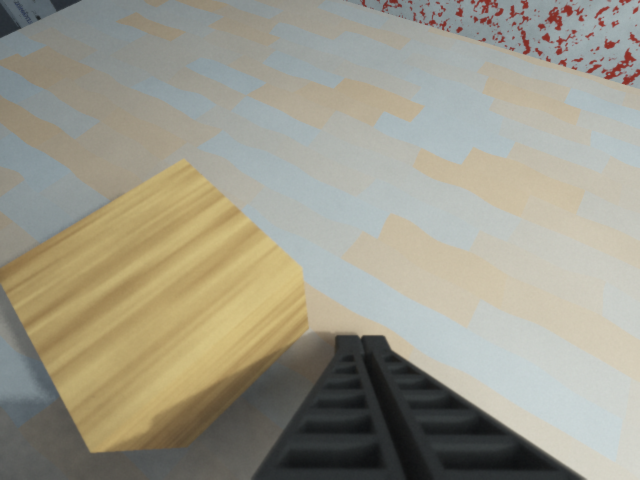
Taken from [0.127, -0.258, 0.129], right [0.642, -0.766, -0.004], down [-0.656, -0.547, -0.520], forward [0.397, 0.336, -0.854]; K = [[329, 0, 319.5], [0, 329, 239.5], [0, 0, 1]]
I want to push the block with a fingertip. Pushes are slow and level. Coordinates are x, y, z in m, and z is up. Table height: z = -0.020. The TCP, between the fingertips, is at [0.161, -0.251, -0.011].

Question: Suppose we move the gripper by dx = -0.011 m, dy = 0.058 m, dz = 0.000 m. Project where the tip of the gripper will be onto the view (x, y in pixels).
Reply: [242, 289]

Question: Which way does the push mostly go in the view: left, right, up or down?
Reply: left

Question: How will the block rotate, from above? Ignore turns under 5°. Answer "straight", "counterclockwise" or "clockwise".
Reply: counterclockwise
